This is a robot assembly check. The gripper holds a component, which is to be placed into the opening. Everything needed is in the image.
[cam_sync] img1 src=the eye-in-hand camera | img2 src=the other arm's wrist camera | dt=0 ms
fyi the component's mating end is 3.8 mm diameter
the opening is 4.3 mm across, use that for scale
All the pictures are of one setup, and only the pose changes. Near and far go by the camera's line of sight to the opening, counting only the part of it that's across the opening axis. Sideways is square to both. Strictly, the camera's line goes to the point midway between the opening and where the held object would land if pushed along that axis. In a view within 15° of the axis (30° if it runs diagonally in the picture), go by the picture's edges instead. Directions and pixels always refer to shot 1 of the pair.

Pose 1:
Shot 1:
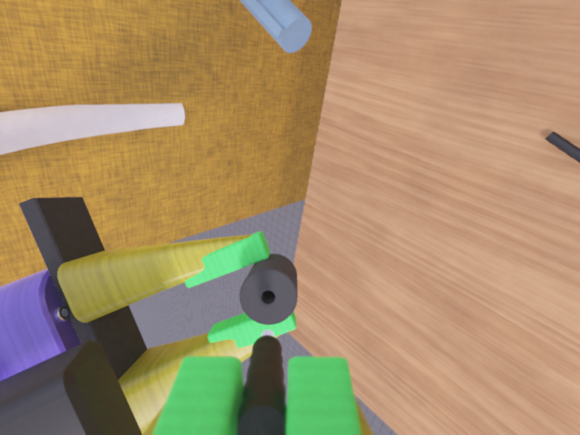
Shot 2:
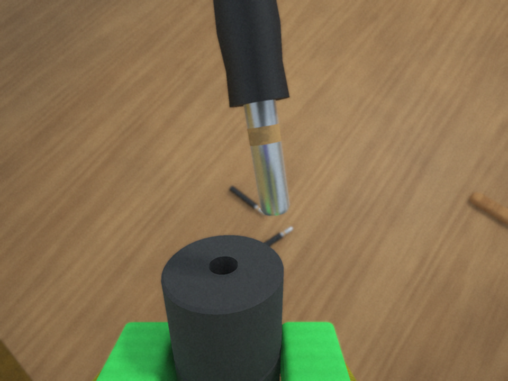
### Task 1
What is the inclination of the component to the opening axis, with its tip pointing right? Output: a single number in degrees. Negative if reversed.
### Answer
-2
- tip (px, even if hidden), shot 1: x=267, y=336

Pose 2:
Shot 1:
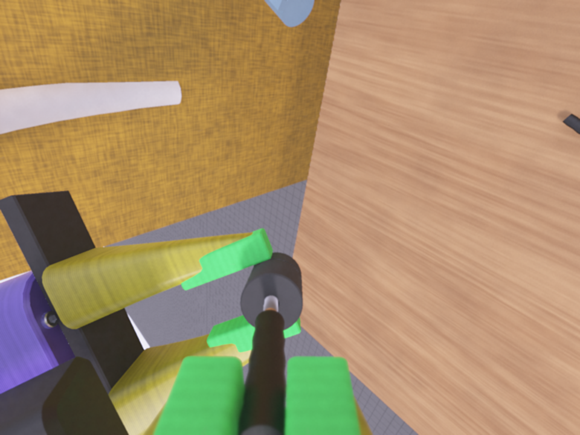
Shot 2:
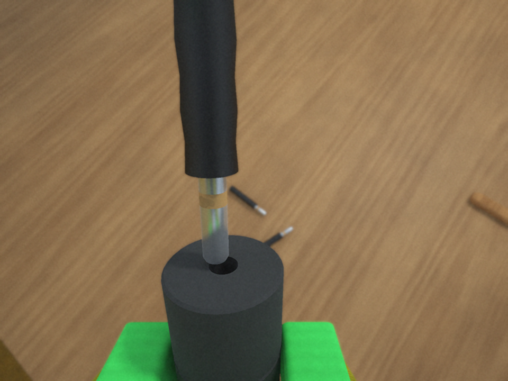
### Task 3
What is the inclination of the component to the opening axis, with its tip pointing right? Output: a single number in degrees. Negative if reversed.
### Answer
-3
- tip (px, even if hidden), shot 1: x=271, y=301

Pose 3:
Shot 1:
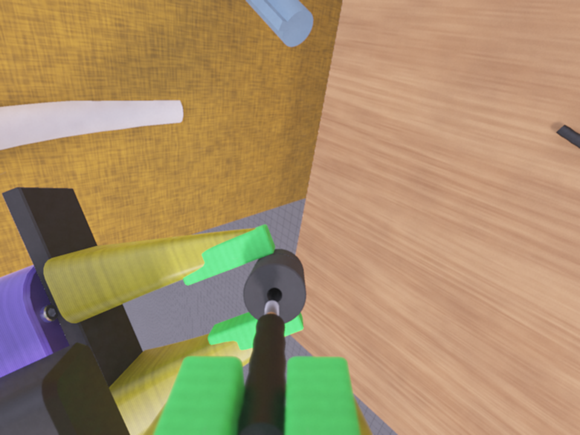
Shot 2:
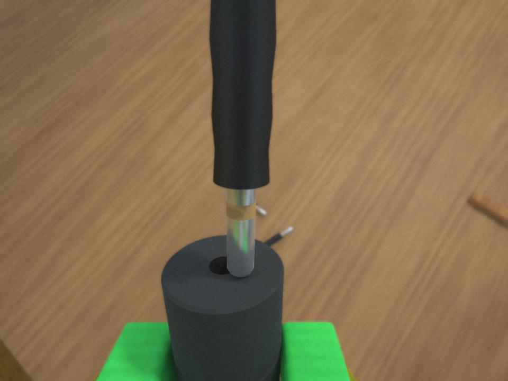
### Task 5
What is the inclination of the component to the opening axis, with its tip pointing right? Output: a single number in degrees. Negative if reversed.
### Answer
-3
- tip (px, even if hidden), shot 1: x=272, y=306

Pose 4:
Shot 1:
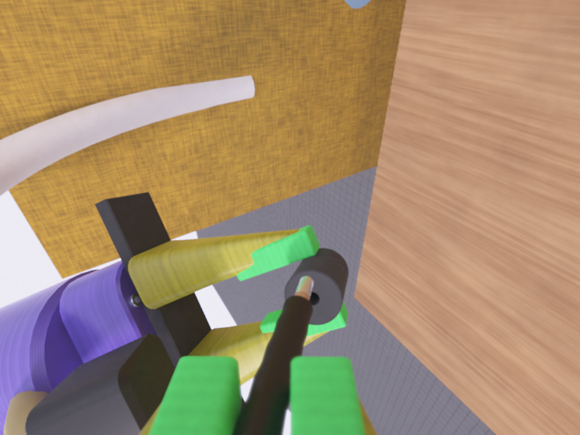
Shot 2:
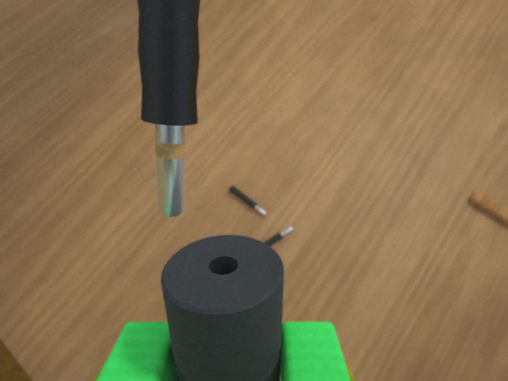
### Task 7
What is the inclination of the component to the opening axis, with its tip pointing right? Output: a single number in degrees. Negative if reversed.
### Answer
-5
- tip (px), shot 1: x=307, y=281

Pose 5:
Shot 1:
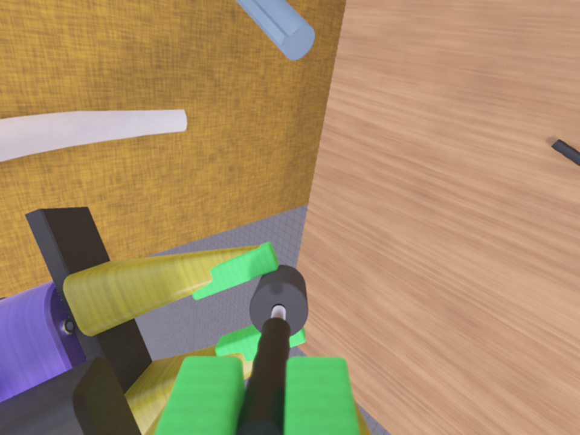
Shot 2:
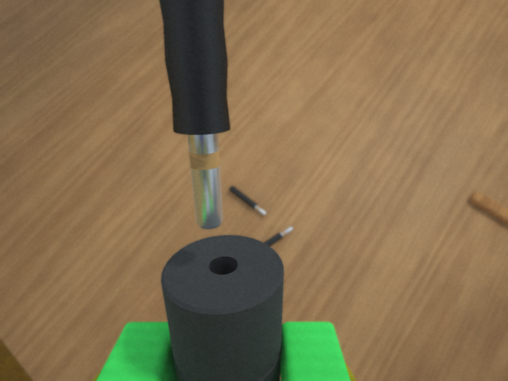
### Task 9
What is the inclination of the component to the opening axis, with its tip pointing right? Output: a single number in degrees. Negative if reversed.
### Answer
0
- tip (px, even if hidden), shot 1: x=279, y=311

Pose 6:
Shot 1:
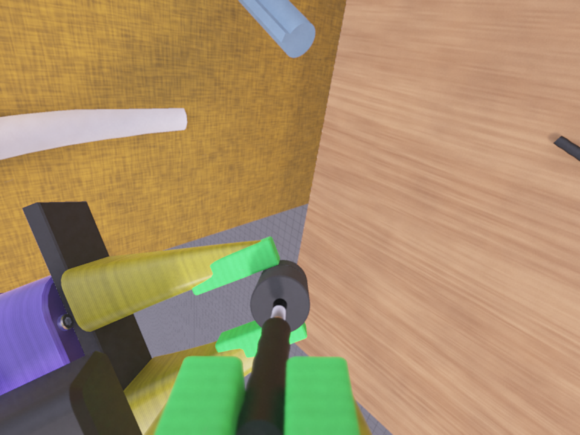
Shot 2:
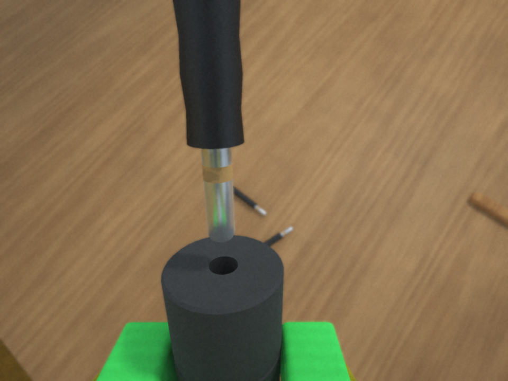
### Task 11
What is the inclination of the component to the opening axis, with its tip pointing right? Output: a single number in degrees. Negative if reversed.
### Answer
0
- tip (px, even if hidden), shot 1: x=279, y=311
